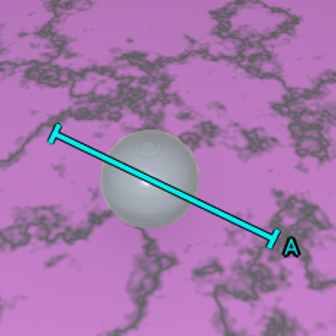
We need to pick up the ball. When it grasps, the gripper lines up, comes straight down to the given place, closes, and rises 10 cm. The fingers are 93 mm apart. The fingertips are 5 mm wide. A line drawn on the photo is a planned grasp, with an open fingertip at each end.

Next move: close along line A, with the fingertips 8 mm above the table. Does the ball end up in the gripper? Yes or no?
Yes
